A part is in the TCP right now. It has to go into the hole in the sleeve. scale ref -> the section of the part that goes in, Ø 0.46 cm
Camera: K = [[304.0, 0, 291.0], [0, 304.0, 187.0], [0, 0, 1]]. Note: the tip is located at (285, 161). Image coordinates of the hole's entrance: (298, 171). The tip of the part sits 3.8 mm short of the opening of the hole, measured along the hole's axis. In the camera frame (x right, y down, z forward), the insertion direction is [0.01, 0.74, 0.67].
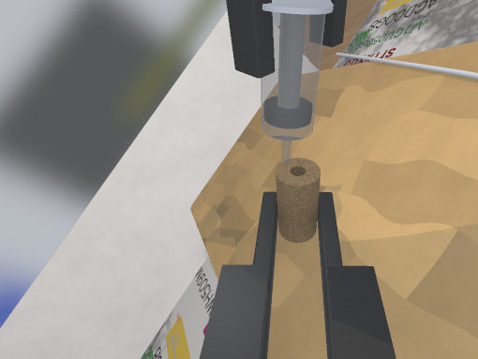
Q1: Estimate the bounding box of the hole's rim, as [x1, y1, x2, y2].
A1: [290, 166, 305, 176]

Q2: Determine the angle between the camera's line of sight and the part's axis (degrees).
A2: 57

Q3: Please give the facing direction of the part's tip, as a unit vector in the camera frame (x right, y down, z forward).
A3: [-0.05, 0.79, 0.61]

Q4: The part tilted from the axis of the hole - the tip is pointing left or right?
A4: left

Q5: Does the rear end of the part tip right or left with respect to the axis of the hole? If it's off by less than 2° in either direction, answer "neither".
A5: right

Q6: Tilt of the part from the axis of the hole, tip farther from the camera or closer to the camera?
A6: closer

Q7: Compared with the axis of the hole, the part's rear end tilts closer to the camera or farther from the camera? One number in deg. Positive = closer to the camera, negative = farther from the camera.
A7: -4

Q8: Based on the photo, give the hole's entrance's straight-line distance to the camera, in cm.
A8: 14.3 cm

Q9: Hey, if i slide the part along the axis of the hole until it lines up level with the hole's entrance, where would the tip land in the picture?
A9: (285, 168)

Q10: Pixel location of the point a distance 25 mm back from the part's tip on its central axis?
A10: (288, 111)

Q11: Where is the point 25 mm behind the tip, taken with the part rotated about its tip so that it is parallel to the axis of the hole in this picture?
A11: (284, 113)

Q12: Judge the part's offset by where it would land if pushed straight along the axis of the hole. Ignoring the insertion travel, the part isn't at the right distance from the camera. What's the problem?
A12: It's too far from the camera.

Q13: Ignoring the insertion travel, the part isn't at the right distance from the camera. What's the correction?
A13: Bring it closer to the camera.

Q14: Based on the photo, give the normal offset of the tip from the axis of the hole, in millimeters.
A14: 6.2
